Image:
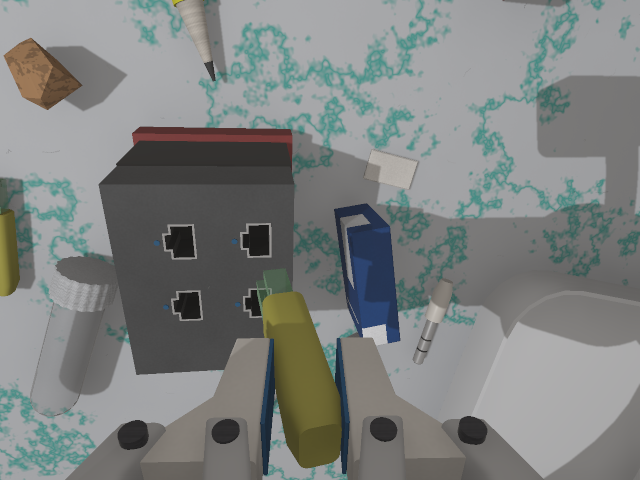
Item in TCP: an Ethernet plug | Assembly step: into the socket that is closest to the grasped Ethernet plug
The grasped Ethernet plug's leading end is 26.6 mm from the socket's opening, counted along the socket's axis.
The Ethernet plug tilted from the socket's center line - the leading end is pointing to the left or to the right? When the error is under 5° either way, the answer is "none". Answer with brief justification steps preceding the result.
Leading end at (274, 284)
50 mm back along its center line: (312, 420)
If it were straight, that would be at (283, 419)
The difference has a component of 29.6 px to the right
At about 4.9 px/mm, that's 29.6 / 4.9 = 6.0 mm
Its rear end leans asin(6.0 / 50) = 7° that way, so its leading end points to the left
Final answer: left
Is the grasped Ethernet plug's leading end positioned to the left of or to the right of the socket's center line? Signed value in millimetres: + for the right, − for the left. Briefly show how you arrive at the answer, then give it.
Leading end at (274, 284), socket at (259, 240)
Gap along the axis ≈ 26.6 mm
Pushed straight in, it lands at (272, 244)
Its miss has a component of 12.9 px to the right
Scale that way ≈ 2.8 px/mm
Offset = 12.9 / 2.8 = 4.6 mm
Final answer: +4.6
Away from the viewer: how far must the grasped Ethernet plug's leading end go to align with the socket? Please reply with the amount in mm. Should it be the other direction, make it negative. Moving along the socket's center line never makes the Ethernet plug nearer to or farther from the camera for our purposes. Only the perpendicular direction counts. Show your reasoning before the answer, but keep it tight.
Leading end at (274, 284), socket at (259, 240)
Gap along the axis ≈ 26.6 mm
Pushed straight in, it lands at (272, 244)
Its miss has a component of 4.7 px away from the viewer
Scale that way ≈ 2.47 px/mm
Offset = 4.7 / 2.47 = 1.9 mm
Final answer: -1.9
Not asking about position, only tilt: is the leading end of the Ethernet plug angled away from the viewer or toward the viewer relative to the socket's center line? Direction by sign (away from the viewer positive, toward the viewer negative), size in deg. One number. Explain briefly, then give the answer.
If it were straight, the Ethernet plug would be seen about 33° from end-on
It's seen about 35° from end-on
Its rear end leans 35 - 33 = 2° away from the viewer, so its leading end points toward the viewer
Final answer: -2
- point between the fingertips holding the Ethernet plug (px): (305, 362)
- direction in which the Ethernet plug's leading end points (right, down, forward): [-0.25, -0.47, 0.85]
